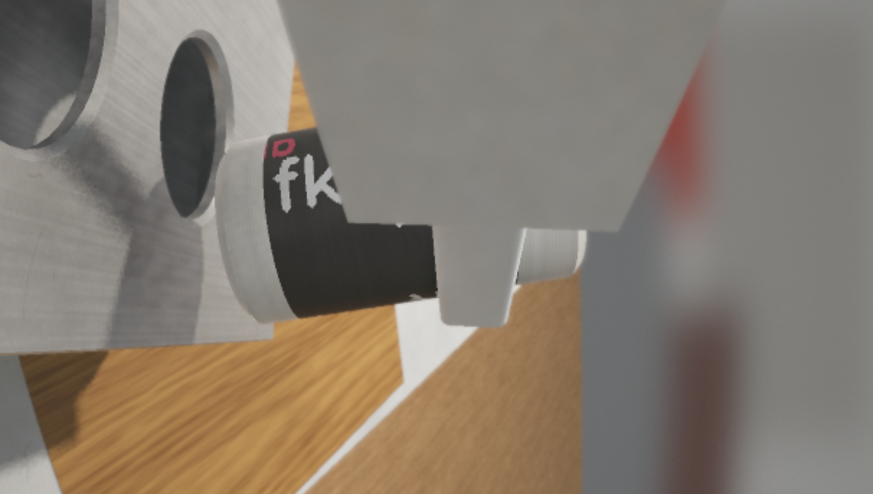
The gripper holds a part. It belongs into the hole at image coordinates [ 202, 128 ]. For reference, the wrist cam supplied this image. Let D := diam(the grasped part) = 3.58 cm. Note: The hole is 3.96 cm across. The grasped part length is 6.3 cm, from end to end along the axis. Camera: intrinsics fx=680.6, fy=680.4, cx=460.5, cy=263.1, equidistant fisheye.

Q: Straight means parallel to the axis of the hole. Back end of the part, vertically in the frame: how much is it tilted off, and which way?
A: 10.6°, up
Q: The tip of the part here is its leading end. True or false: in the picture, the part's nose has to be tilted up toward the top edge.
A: True
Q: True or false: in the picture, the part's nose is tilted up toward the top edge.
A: False
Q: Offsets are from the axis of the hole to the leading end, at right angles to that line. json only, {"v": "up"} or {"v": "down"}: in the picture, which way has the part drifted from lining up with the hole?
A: {"v": "down"}
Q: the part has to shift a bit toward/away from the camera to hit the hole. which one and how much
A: away, 11.8 mm
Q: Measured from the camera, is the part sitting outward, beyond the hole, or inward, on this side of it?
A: Inward
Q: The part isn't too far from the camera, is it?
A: No, it isn't.
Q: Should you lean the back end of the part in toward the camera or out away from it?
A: toward
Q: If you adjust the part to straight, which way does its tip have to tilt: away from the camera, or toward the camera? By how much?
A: Away from the camera, 3.8 degrees
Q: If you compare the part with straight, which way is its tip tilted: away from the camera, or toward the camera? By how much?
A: Toward the camera, 3.8 degrees
